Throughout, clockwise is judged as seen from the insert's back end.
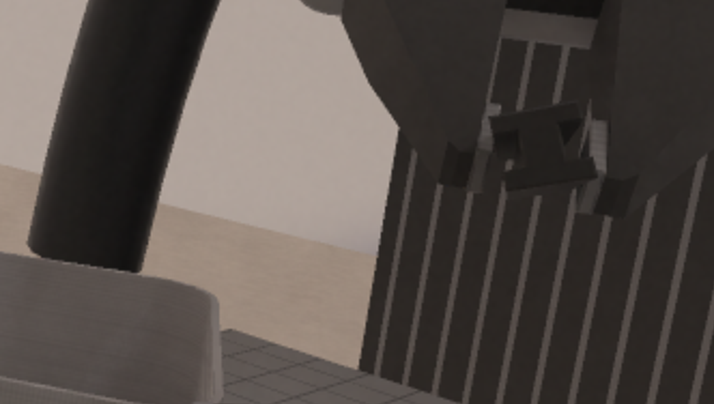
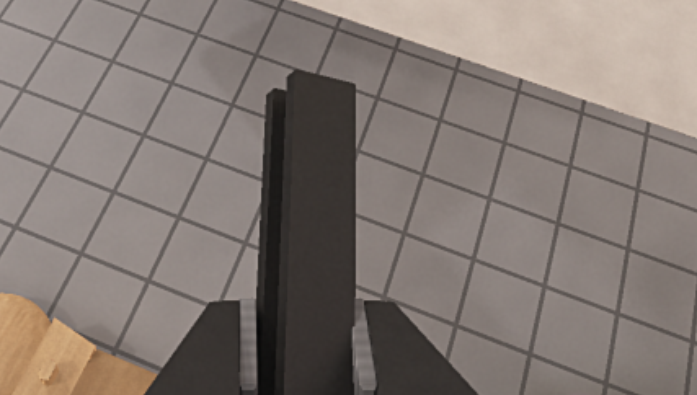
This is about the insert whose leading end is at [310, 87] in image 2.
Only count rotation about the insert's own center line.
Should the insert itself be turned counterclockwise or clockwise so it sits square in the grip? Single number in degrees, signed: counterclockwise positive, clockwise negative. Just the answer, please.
23.0
